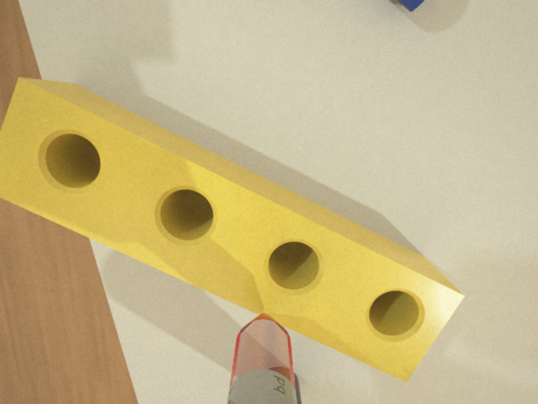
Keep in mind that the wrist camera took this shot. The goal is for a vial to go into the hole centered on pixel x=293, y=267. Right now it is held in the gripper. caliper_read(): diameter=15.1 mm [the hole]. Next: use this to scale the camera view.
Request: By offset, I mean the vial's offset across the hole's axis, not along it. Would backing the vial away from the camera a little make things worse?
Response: Yes
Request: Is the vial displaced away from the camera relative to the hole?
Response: Yes
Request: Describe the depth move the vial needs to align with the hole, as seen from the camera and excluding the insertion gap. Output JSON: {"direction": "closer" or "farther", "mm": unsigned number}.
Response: {"direction": "closer", "mm": 14.1}
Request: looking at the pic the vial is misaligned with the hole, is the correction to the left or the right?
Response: to the right
